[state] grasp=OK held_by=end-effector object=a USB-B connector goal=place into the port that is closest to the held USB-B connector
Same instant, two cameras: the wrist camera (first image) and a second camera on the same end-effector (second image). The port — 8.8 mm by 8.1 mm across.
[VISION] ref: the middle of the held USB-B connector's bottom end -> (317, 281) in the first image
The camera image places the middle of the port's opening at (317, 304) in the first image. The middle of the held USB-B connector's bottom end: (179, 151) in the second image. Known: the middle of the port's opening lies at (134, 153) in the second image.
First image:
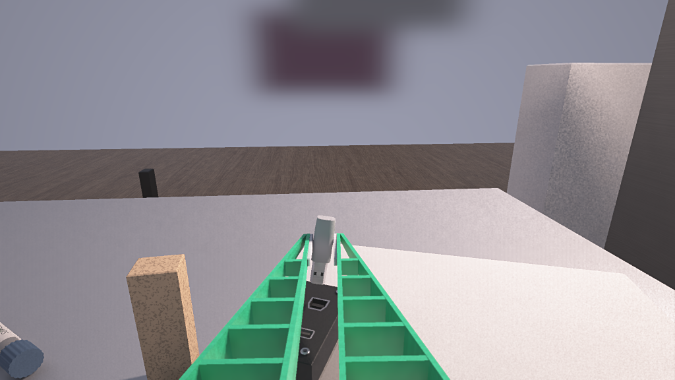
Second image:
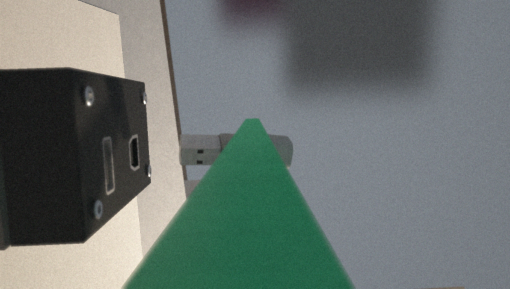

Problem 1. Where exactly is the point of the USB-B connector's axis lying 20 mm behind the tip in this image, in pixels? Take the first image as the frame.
(322, 244)
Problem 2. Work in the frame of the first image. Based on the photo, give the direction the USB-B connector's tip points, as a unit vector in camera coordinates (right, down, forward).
[-0.14, 0.98, 0.13]
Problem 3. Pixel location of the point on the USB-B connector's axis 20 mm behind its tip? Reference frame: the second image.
(244, 151)
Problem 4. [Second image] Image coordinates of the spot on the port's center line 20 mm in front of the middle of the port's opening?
(200, 150)
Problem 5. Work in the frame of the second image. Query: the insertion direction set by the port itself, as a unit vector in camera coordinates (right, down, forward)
[-1.00, 0.04, -0.03]
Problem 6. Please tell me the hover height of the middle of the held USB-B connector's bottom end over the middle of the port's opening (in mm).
14
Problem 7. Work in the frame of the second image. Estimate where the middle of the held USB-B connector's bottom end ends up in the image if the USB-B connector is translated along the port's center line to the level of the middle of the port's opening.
(134, 153)
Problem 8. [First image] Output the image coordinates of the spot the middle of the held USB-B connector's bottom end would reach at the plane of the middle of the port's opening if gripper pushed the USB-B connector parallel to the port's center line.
(317, 304)
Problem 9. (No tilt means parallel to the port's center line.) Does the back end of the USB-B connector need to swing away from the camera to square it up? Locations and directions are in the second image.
No
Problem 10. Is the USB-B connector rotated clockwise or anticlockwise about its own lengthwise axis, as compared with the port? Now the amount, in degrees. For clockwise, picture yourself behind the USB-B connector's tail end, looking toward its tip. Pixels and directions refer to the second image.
20° anticlockwise
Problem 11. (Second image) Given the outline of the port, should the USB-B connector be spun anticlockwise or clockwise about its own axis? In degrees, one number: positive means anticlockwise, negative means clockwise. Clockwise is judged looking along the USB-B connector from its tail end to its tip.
-20
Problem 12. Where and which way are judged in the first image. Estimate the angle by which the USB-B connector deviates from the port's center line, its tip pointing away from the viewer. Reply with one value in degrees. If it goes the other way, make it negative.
-10
